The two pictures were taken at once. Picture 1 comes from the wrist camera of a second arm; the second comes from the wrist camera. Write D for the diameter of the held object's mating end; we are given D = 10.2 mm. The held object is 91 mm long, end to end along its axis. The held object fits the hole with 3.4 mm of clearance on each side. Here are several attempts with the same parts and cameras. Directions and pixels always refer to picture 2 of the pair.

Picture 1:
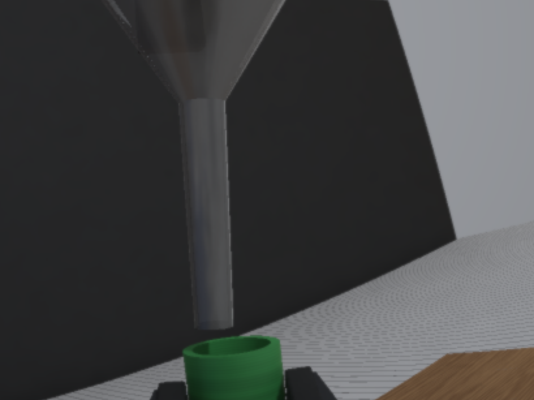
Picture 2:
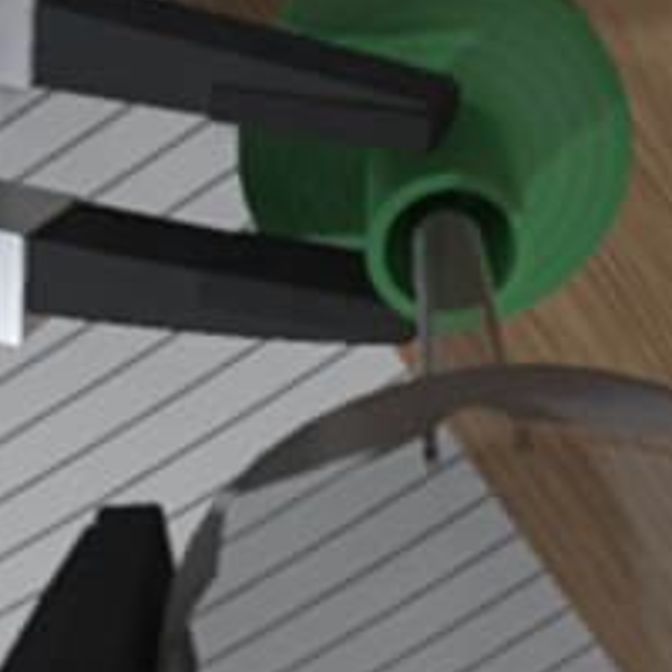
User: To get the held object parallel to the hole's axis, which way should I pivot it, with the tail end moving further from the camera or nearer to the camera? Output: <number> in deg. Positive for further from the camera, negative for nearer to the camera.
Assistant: -3
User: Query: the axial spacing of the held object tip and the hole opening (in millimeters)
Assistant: 4.9 mm

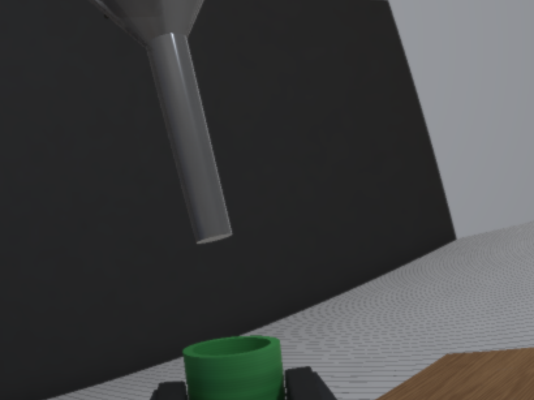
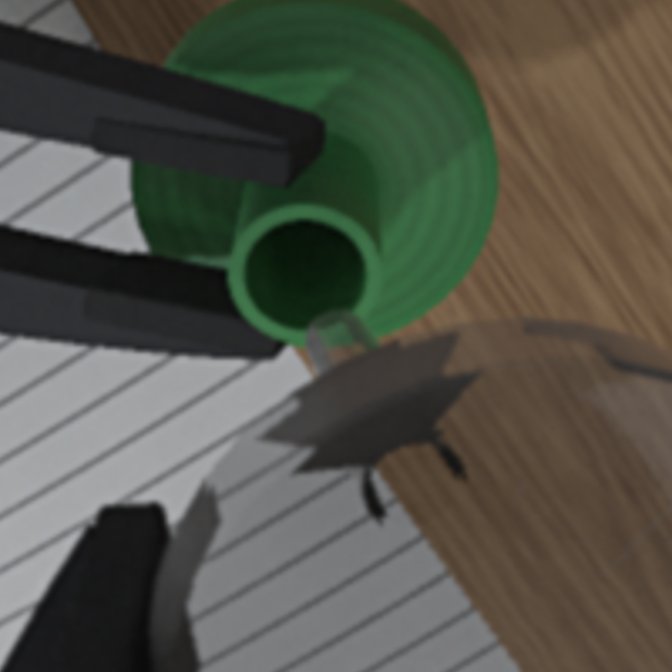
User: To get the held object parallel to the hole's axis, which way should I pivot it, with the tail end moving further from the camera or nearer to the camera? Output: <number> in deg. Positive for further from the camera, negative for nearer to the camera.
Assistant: 8
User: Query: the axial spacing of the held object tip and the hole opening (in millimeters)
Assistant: 23.8 mm

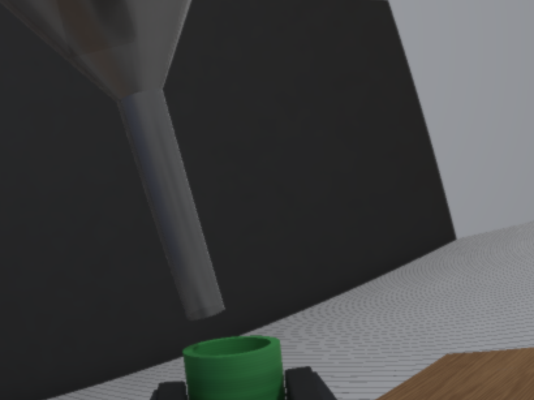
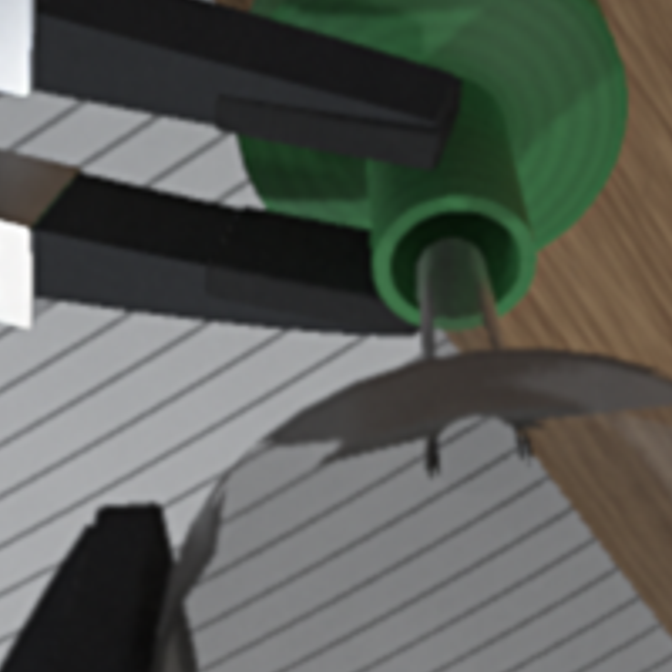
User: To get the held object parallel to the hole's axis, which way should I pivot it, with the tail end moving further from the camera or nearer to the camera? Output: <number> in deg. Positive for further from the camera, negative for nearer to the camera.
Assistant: 11
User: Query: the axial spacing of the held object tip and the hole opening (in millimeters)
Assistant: 8.1 mm

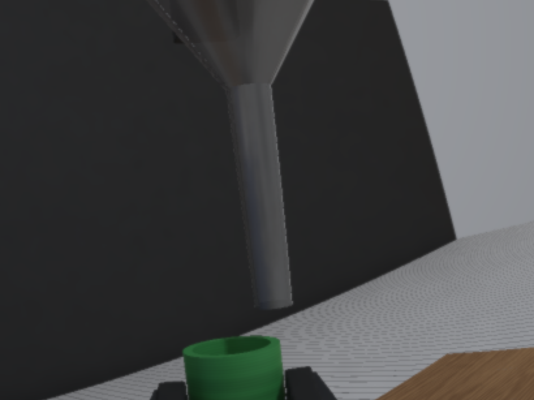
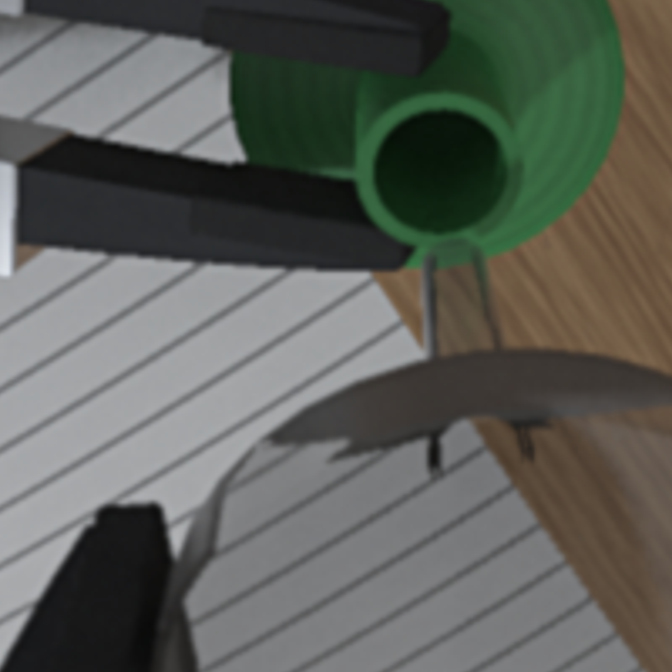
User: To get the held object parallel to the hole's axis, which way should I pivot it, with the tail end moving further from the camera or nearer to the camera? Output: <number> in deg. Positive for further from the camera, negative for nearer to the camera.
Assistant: 0
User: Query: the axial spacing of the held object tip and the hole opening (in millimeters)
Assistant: 7.5 mm

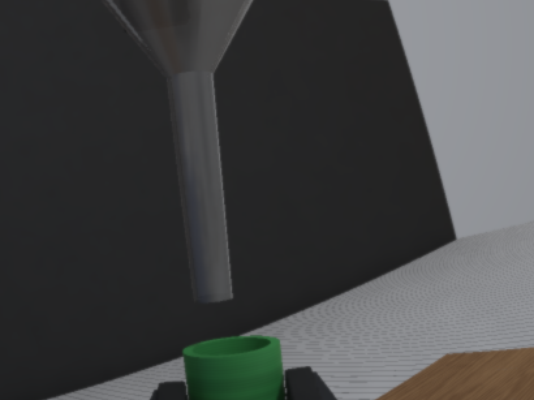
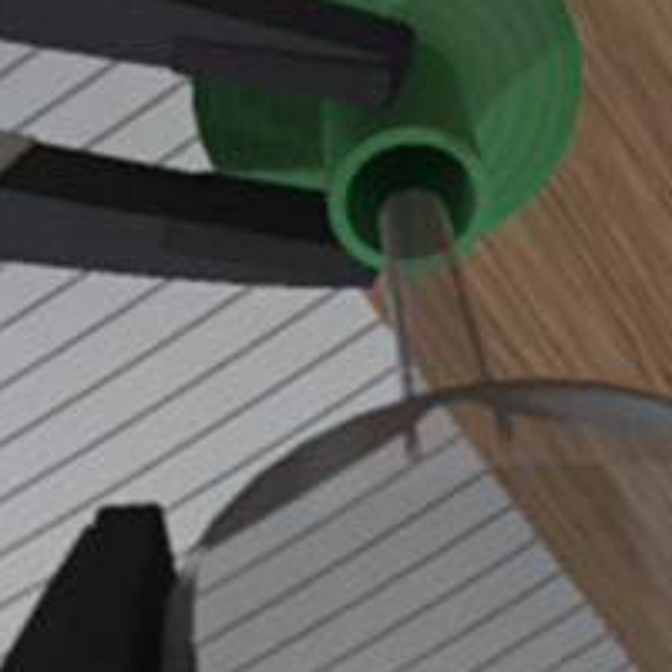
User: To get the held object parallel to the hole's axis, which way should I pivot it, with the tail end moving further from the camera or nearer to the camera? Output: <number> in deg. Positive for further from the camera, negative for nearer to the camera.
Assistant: 0
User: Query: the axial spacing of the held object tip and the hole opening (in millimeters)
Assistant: 10.9 mm

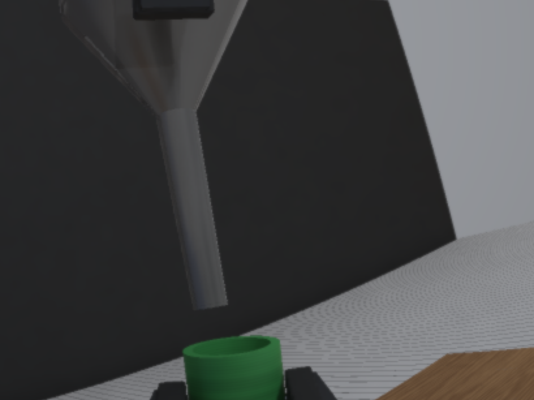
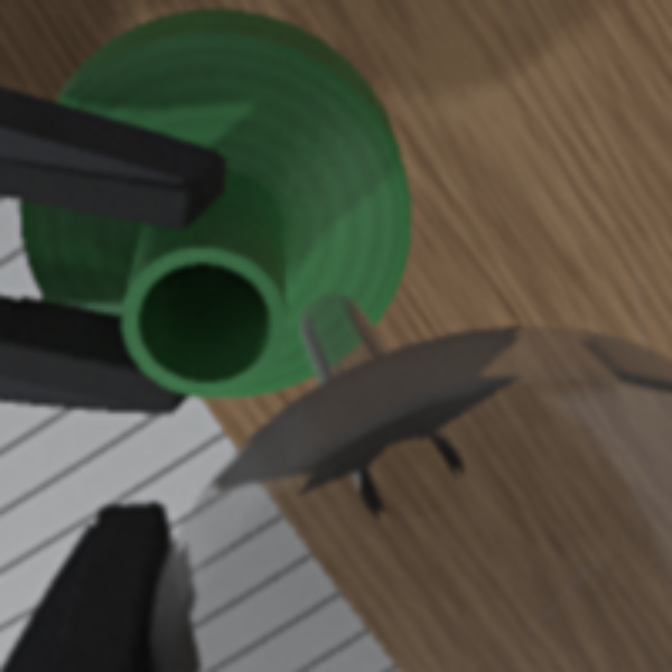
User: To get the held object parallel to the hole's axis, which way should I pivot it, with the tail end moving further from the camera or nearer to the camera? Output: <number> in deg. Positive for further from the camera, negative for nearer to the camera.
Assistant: 4
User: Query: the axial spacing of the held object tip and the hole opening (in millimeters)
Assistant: 6.9 mm
